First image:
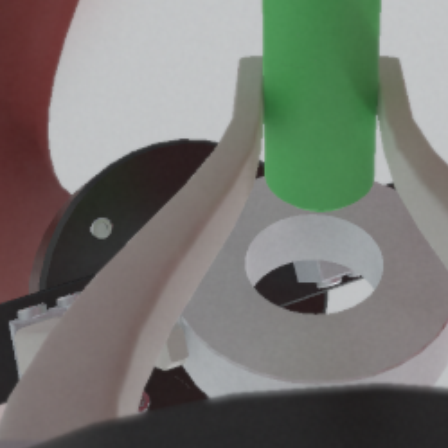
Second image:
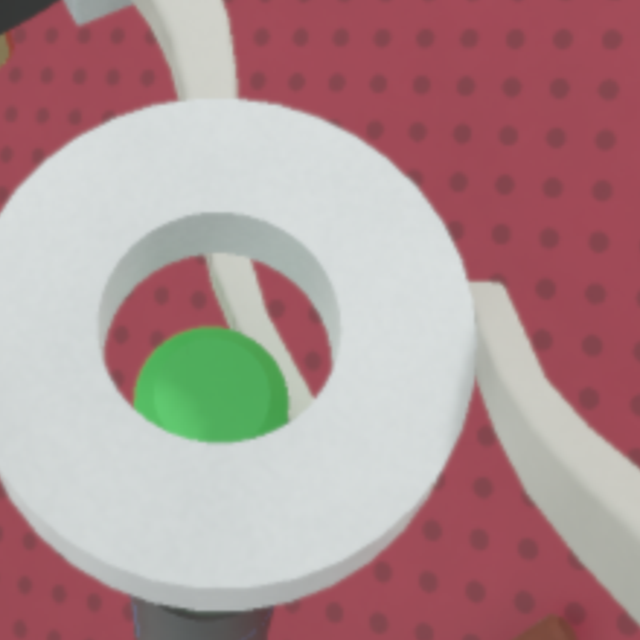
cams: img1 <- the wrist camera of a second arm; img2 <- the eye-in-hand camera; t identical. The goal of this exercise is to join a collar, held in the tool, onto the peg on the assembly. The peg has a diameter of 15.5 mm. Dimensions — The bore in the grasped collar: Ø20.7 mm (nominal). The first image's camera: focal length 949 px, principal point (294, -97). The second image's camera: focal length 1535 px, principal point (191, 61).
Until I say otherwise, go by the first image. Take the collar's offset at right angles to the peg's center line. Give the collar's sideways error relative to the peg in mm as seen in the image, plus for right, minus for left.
-0.7 mm
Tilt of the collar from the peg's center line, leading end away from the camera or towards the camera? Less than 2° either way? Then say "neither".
neither
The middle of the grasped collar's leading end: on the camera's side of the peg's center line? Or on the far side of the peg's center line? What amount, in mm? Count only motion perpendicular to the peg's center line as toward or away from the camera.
Far side, 1.8 mm
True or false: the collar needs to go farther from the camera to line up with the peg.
False
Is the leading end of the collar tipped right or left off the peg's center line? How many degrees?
0°
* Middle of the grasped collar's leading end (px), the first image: (314, 261)
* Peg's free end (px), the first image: (319, 184)
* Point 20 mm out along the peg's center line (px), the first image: (318, 293)
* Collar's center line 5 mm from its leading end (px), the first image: (313, 286)
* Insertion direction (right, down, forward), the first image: [0.00, -0.93, -0.37]
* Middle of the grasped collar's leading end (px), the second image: (217, 359)
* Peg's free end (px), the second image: (212, 394)
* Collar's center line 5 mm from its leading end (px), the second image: (218, 340)
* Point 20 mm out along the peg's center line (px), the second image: (215, 321)
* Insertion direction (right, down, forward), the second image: [0.00, 0.51, 0.86]
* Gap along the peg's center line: 15.5 mm
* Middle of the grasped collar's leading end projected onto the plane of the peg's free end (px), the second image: (214, 413)
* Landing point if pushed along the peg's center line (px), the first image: (315, 176)
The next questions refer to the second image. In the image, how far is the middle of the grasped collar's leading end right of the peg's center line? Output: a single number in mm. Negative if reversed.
+0.4
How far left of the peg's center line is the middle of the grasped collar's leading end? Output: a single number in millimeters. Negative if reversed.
-0.4
